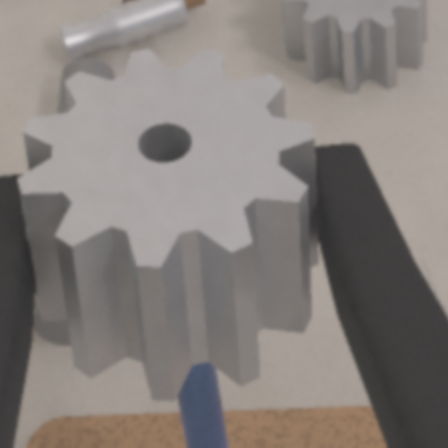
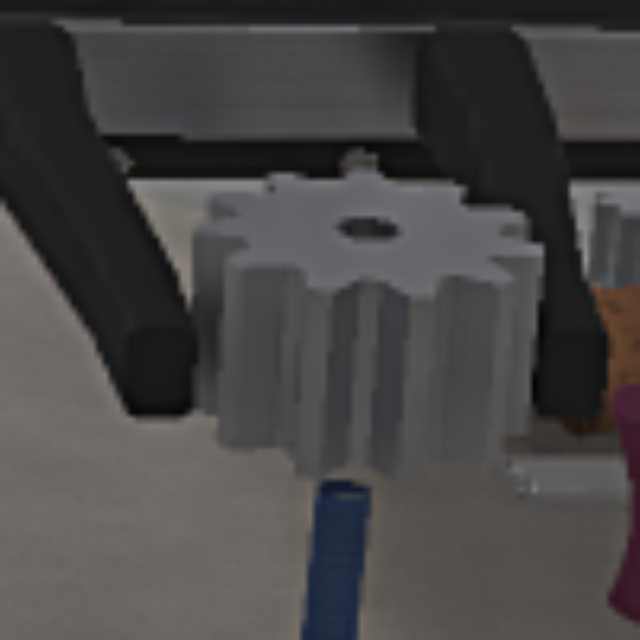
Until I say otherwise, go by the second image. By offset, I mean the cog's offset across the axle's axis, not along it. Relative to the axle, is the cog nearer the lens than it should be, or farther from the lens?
Nearer

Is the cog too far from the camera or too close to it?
Too close to the camera, by 1 mm.

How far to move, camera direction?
1 mm away from the camera.

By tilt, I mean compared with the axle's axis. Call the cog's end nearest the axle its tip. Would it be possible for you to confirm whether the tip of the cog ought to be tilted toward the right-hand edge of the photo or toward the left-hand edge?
It ought to be tilted toward the left-hand edge.

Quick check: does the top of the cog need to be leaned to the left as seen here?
No.

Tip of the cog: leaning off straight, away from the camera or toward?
Away

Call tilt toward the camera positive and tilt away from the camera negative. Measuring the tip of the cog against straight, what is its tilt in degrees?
-6.7°
